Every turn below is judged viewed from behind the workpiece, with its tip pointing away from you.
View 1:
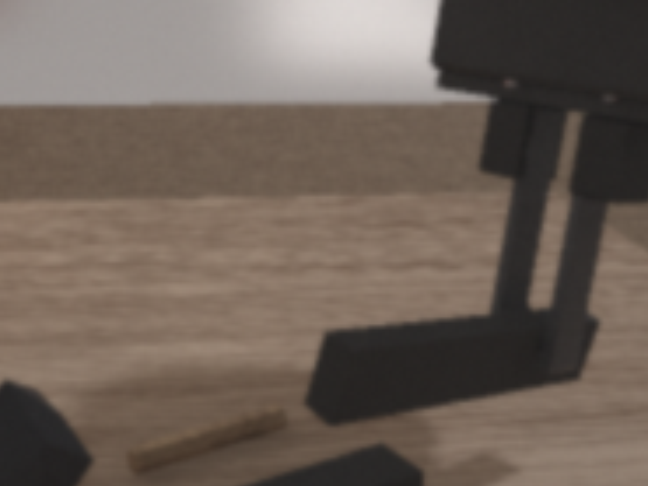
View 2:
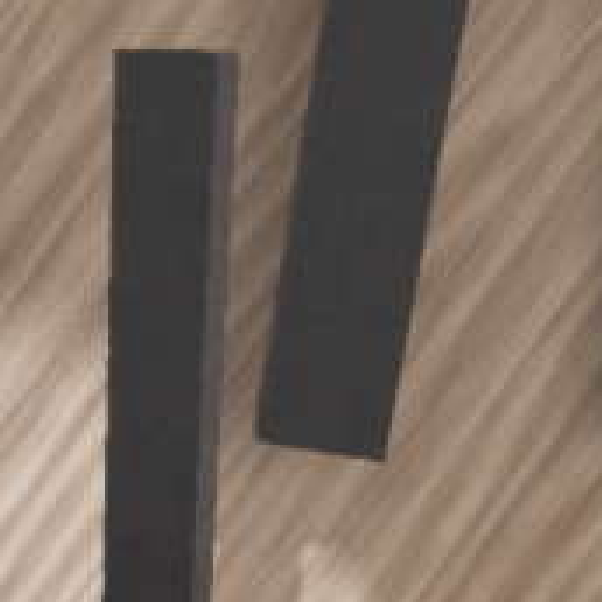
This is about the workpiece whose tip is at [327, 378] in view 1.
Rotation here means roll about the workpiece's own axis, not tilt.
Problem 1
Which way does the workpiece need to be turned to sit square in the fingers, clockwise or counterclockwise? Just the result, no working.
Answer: Clockwise
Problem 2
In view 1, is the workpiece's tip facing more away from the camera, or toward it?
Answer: Toward
